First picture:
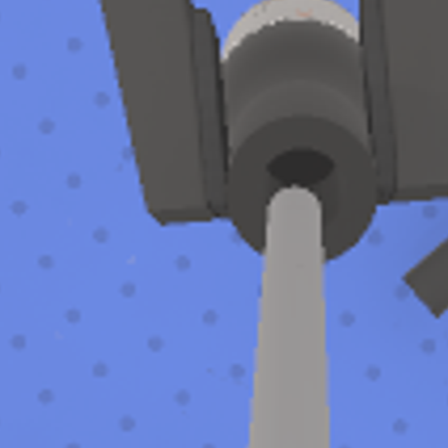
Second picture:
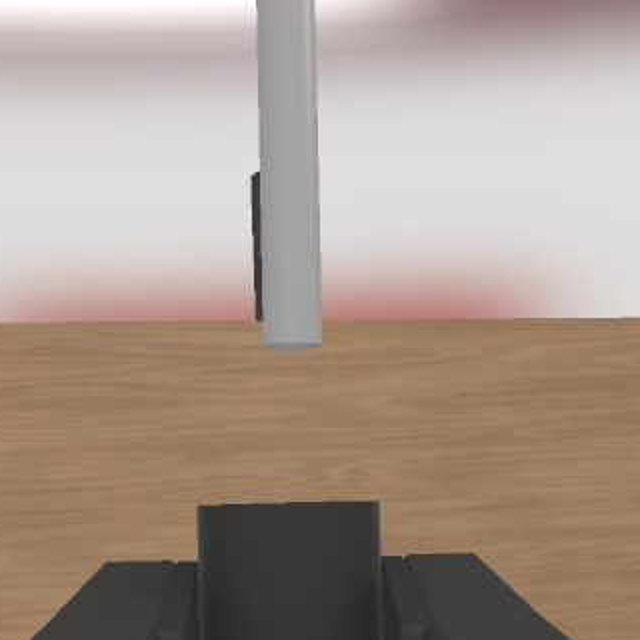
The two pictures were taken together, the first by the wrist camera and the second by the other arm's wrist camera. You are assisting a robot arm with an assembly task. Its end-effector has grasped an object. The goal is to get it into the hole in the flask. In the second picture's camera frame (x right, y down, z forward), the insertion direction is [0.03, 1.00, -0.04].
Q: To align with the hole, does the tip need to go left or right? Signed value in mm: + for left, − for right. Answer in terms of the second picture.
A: +0.7
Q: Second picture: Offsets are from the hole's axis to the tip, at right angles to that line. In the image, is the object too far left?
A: No
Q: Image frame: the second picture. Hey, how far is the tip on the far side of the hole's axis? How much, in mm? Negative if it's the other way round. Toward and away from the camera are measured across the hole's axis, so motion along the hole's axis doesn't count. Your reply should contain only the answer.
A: +0.1
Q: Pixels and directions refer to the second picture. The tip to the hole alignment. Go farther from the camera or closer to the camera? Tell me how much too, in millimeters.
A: 0.1 mm closer
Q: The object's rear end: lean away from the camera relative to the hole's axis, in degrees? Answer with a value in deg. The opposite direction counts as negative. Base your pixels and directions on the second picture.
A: 0
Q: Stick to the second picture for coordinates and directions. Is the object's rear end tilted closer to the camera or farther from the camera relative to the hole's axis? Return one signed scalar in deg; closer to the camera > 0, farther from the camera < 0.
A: 0
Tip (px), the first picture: (294, 212)
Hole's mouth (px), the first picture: (301, 191)
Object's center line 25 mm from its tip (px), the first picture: (293, 260)
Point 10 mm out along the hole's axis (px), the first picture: (302, 207)
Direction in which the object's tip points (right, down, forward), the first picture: [0.02, -0.16, 0.99]
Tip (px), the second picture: (292, 346)
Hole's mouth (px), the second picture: (287, 503)
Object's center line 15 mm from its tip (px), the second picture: (288, 152)
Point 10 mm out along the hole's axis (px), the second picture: (284, 372)
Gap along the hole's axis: 12.0 mm
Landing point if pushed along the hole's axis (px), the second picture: (297, 503)
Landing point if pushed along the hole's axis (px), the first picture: (294, 193)
